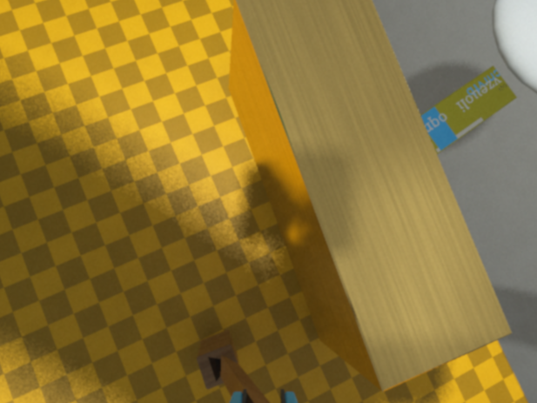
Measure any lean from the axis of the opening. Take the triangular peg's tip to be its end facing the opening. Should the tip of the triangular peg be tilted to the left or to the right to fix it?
The tip should be tilted to the right.

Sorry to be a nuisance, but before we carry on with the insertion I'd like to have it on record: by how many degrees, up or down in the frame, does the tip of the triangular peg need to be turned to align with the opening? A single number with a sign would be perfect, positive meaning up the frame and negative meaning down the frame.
+3°

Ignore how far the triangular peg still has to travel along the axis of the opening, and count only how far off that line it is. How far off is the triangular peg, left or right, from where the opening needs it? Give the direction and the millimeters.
3 mm right

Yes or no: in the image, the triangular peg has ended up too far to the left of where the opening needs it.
No

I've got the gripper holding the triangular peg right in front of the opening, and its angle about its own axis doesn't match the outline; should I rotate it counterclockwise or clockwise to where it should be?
Rotate it 20° counterclockwise.

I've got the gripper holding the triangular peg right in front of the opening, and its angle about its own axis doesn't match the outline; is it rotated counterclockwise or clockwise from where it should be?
It's rotated 20° clockwise from where it should be.

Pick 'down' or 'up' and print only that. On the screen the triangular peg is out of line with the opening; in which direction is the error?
up
